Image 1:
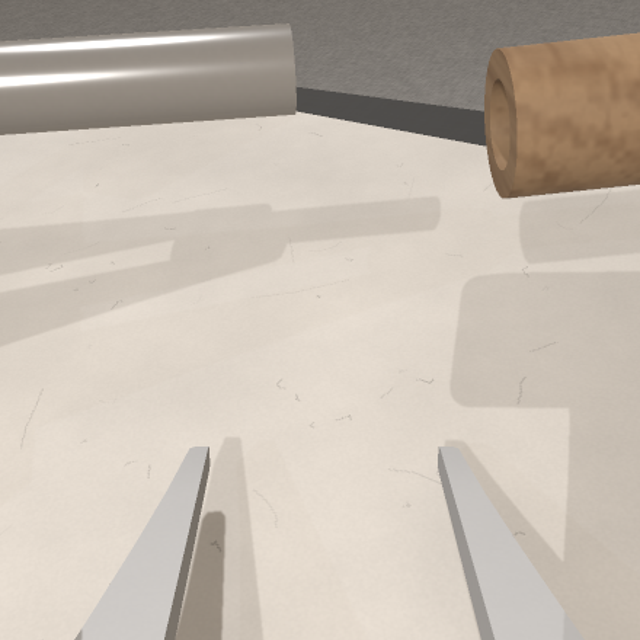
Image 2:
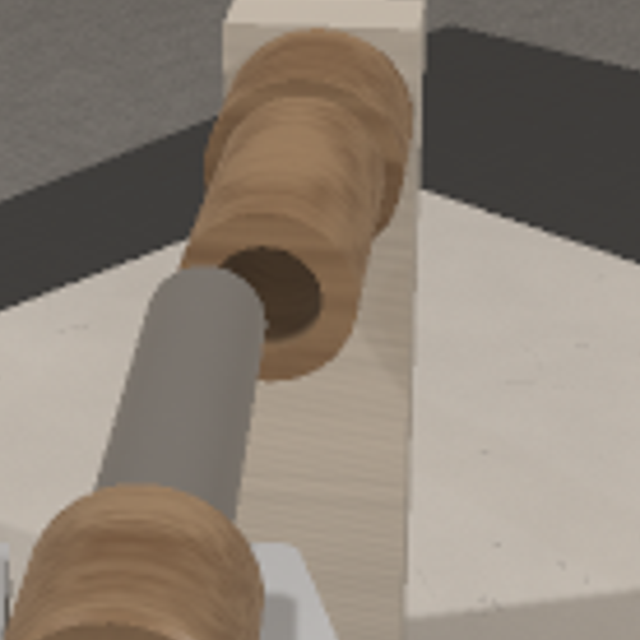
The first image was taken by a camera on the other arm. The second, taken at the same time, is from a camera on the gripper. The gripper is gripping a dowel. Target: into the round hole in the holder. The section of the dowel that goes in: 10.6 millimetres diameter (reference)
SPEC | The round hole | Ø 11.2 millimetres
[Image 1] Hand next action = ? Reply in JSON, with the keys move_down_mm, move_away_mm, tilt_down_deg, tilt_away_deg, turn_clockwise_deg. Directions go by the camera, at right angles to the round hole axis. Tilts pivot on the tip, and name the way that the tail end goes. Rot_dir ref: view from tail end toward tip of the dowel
{"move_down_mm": 9.2, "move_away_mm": 1.3, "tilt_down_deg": 2, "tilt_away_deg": 5, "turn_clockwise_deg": 0}
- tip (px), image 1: (292, 69)
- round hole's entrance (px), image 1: (499, 125)
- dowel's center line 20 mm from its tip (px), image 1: (126, 80)
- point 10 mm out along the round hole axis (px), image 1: (420, 133)
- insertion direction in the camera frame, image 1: [0.99, -0.10, -0.02]
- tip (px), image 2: (205, 322)
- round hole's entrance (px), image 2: (265, 298)
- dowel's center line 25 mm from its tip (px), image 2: (179, 440)
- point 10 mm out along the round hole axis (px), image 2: (252, 342)
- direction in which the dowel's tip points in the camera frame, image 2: [0.13, -0.35, 0.93]
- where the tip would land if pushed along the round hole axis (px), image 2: (243, 213)
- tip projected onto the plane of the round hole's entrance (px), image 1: (498, 47)
